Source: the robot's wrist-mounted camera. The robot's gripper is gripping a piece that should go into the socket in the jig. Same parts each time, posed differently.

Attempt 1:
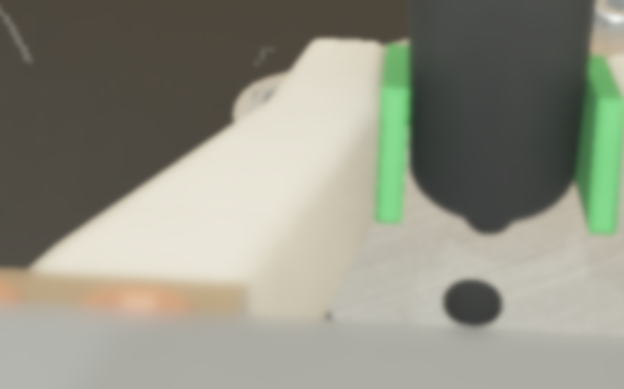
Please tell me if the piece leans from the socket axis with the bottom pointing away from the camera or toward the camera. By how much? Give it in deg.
0 degrees
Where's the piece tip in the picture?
[488, 218]
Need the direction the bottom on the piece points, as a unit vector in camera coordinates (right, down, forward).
[0.01, 0.73, 0.69]
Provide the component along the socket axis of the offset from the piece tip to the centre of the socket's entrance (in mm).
15.9

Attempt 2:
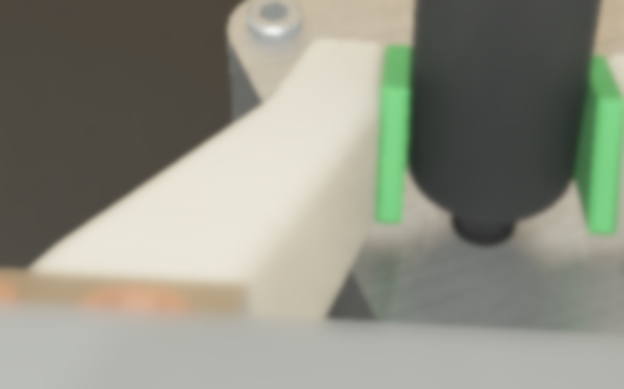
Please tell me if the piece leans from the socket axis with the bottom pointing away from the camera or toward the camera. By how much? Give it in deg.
0 degrees
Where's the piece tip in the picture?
[483, 217]
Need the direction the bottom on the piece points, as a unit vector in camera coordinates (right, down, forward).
[-0.03, 0.72, 0.69]
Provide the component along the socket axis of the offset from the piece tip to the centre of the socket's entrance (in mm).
0.6

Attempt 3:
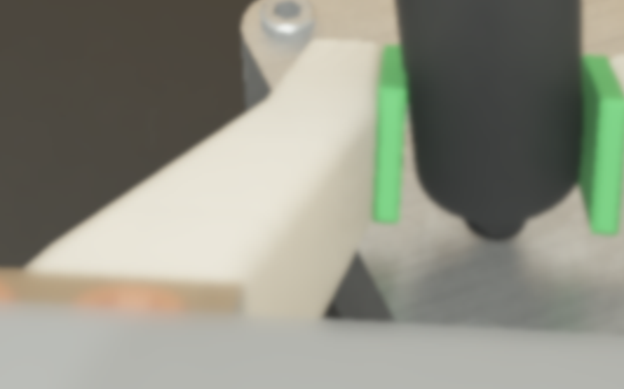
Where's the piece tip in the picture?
[502, 218]
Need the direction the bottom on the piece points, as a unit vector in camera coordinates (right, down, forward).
[0.09, 0.72, 0.69]
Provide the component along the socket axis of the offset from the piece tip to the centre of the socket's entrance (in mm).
2.3

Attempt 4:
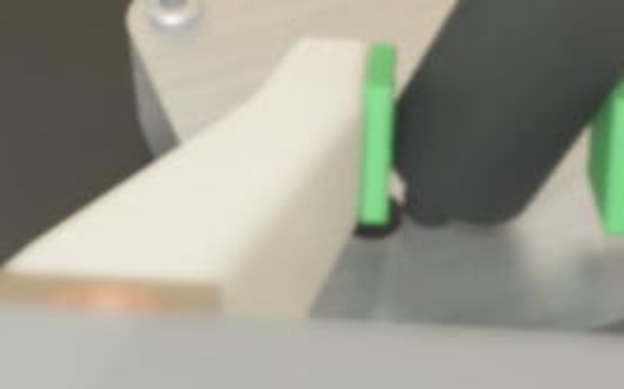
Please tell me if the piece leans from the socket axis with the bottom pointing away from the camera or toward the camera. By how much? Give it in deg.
2 degrees toward
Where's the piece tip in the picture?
[424, 209]
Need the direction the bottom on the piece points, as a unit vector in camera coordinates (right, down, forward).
[-0.39, 0.66, 0.65]
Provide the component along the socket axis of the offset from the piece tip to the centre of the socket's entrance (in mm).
1.0

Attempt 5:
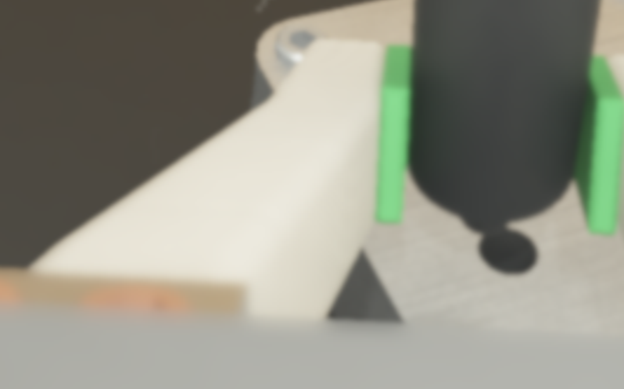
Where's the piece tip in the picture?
[484, 217]
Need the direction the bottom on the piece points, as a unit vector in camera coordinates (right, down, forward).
[-0.03, 0.72, 0.69]
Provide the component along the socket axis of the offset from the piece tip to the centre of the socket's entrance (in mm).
10.6

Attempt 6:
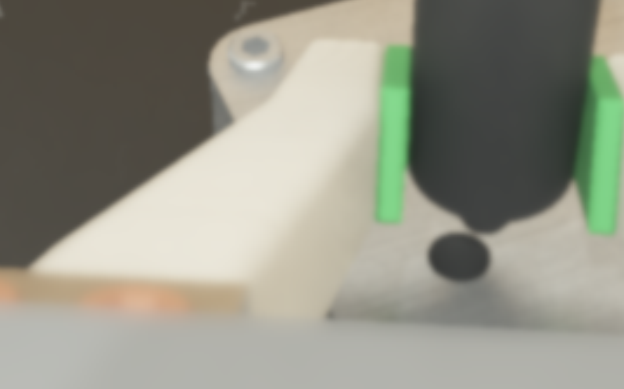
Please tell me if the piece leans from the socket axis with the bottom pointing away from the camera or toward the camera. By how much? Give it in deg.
0 degrees
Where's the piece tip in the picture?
[484, 217]
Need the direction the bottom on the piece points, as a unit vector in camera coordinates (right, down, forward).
[-0.03, 0.72, 0.69]
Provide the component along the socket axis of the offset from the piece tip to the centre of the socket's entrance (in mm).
5.2

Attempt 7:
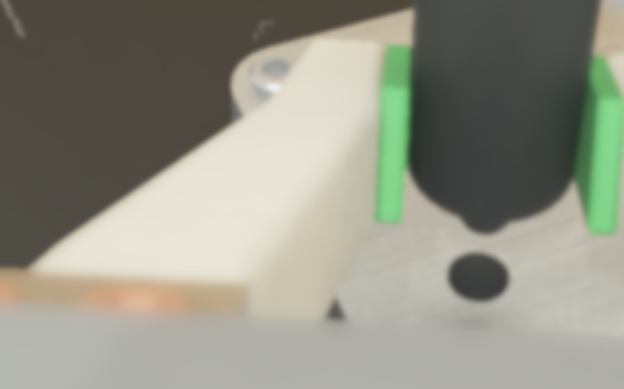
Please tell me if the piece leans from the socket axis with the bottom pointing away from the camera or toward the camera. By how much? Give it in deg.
0 degrees
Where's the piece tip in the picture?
[484, 217]
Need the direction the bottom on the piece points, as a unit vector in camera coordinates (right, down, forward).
[-0.03, 0.72, 0.69]
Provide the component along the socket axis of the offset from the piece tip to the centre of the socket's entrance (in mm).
9.3

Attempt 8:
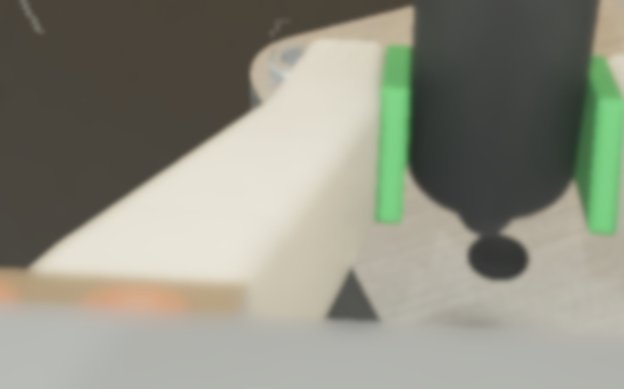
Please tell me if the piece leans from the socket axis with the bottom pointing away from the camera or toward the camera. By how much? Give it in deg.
0 degrees
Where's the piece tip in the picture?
[484, 219]
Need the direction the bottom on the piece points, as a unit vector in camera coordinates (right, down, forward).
[-0.03, 0.74, 0.67]
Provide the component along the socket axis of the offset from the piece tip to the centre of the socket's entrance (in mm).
8.7
